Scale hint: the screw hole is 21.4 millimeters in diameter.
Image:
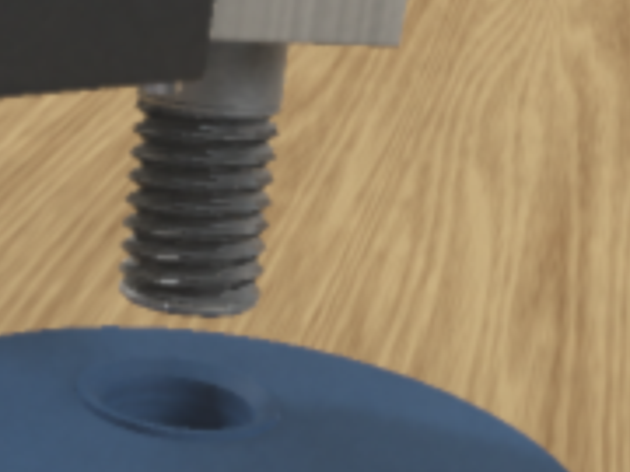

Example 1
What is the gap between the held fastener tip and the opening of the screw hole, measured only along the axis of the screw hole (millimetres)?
12

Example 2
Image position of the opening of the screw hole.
(179, 391)

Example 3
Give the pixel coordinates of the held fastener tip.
(188, 297)

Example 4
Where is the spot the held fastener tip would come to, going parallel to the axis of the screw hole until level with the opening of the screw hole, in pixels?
(177, 381)

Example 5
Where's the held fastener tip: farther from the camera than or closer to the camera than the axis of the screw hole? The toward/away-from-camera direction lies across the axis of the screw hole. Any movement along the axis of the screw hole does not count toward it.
farther

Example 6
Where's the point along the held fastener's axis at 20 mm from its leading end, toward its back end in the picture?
(203, 154)

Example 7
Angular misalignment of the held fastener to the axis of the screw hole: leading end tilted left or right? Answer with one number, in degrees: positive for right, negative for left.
1

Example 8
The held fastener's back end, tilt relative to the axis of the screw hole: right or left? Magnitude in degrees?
1° left

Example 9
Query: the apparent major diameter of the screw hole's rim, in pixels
156

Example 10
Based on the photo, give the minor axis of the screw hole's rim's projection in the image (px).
57

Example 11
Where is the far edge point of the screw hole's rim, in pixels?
(183, 364)

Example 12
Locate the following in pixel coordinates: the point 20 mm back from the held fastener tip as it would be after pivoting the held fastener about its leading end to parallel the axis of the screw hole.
(206, 155)

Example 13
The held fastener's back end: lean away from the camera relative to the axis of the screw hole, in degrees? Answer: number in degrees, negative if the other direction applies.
2

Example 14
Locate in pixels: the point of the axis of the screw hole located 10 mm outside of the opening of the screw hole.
(188, 322)

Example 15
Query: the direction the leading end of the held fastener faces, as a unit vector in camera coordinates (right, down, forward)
[-0.11, 0.97, 0.23]
